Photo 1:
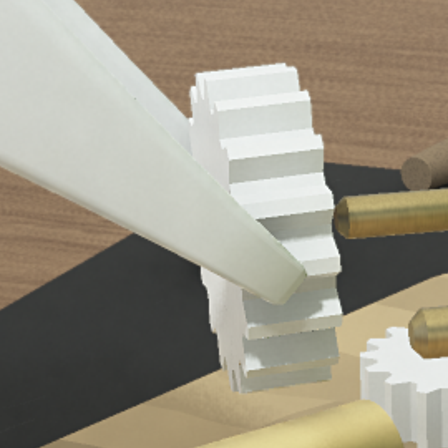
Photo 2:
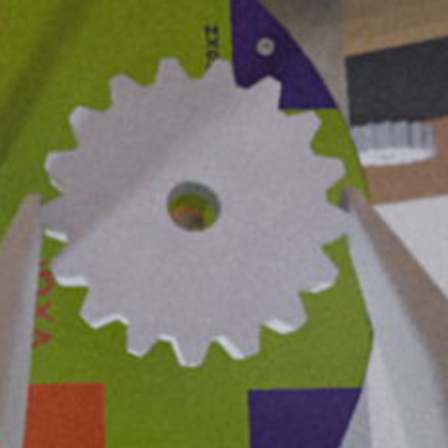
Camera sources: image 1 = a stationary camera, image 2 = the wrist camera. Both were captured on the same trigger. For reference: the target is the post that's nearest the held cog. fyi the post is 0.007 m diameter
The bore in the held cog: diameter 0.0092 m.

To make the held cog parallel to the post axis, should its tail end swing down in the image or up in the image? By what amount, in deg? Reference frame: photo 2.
2 degrees down

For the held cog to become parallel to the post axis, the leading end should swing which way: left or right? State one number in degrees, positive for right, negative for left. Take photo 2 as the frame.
-2
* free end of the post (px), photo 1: (336, 218)
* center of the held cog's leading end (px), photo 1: (304, 221)
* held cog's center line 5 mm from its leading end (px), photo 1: (274, 225)
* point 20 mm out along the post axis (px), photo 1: (213, 228)
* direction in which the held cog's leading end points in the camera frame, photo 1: [0.96, -0.11, 0.24]
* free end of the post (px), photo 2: (186, 222)
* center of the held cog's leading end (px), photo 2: (189, 218)
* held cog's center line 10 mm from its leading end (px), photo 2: (192, 209)
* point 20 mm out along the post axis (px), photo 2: (197, 207)
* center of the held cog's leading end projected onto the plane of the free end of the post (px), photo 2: (186, 222)
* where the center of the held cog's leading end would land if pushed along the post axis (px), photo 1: (336, 218)
